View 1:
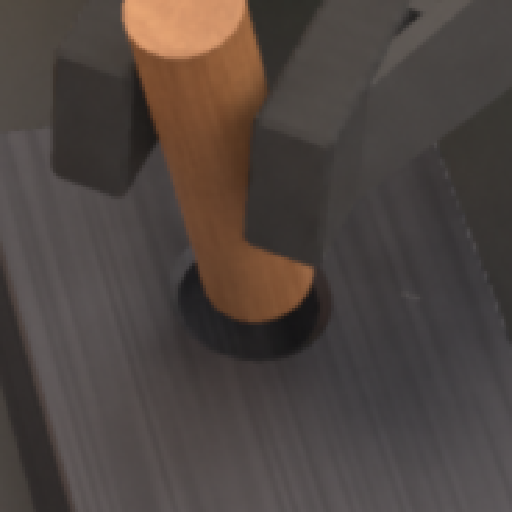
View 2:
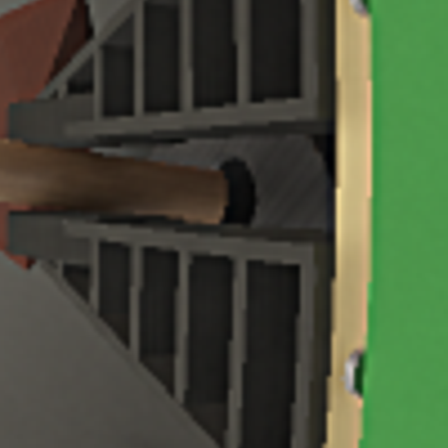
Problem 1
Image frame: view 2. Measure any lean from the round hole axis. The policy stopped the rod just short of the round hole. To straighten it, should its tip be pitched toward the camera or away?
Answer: Its tip should be pitched away from the camera.

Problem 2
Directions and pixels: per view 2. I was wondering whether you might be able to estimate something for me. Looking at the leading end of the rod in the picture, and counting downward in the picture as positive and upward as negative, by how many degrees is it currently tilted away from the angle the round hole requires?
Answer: +12°

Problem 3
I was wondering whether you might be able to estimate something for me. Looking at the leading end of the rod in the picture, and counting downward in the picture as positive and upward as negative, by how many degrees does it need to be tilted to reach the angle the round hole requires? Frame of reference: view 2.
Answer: -12°
